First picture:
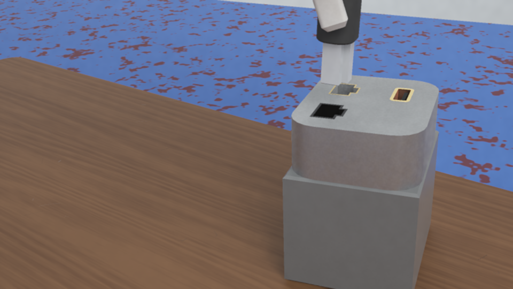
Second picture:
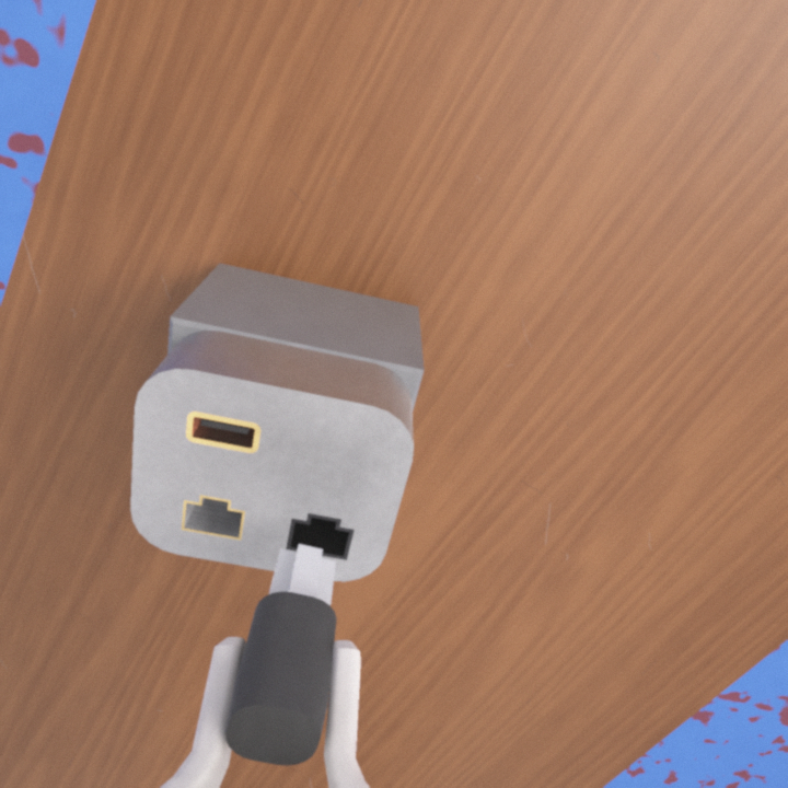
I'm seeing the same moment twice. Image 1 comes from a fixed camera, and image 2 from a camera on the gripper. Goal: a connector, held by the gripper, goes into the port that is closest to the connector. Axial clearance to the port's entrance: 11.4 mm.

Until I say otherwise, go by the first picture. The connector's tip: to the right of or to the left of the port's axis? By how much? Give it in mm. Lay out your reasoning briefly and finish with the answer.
Tip at (334, 79), port at (327, 110)
Gap along the axis ≈ 11.4 mm
Pushed straight in, it lands at (334, 109)
Its miss has a component of 6.9 px to the right
Scale that way ≈ 2.76 px/mm
Offset = 6.9 / 2.76 = 2.5 mm
Answer: 2.5 mm right
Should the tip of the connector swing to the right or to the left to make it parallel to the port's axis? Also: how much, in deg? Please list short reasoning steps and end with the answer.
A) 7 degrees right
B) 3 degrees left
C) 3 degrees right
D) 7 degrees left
Tip at (334, 79)
10 mm back along its center line: (336, 52)
If it were straight, that would be at (335, 52)
The difference has a component of 1.5 px to the right
At about 2.87 px/mm, that's 1.5 / 2.87 = 0.5 mm
Its tail end leans asin(0.5 / 10) = 3° that way, so its tip points to the left
Answer: C
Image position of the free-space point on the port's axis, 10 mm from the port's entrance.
(327, 84)
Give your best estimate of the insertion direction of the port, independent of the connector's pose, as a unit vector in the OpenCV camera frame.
[0.03, 0.91, 0.42]
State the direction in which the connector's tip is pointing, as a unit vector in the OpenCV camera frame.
[-0.02, 0.90, 0.43]
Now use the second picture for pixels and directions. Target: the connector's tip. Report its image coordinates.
(305, 566)
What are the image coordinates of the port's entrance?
(319, 539)
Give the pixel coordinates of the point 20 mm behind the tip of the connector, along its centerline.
(291, 640)
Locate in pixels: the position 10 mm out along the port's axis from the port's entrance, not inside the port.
(314, 570)
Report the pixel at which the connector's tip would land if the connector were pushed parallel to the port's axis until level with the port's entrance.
(311, 531)
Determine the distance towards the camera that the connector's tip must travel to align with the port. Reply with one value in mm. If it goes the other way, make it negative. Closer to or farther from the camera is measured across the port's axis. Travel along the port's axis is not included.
-2.1
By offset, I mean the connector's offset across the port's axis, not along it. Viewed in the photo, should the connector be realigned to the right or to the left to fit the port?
Right
